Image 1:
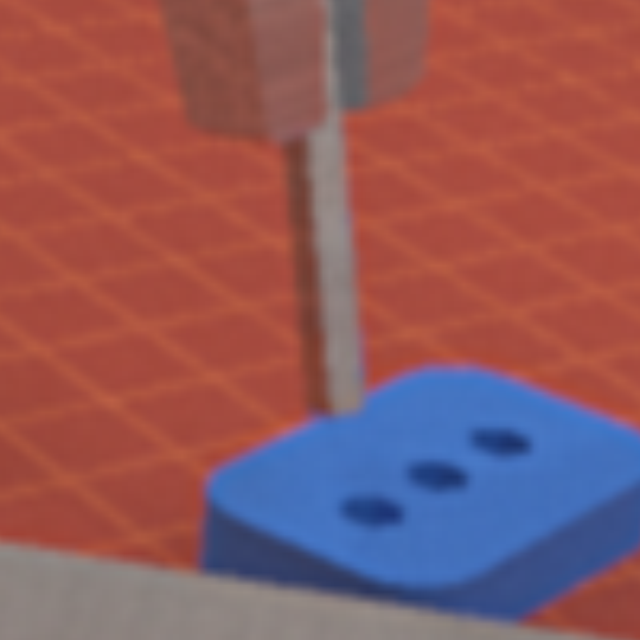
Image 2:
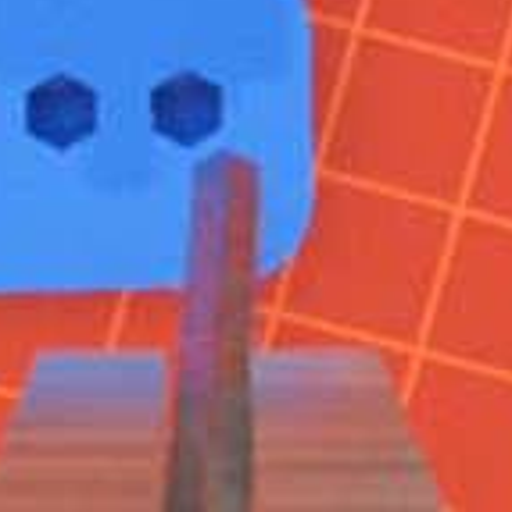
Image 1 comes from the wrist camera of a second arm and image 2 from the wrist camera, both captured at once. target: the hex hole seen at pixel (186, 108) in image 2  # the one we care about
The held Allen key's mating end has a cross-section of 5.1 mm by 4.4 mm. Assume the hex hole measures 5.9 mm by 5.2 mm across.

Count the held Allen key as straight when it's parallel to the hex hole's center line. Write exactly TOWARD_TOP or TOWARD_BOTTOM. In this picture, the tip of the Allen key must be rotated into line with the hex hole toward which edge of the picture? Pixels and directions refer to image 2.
TOWARD_BOTTOM
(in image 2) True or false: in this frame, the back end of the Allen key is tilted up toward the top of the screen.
False
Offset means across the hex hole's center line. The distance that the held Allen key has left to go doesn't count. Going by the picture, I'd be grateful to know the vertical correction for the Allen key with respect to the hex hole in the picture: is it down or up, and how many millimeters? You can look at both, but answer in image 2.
Up, 2.5 mm
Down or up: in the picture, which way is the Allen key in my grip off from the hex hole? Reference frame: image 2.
down
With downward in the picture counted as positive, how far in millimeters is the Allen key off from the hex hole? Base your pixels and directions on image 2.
+2.5 mm
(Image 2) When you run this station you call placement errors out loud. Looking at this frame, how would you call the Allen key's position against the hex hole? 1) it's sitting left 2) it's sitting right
2
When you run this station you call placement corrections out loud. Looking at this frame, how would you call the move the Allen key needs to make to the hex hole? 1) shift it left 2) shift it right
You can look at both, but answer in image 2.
1
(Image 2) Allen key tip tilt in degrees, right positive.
2.2
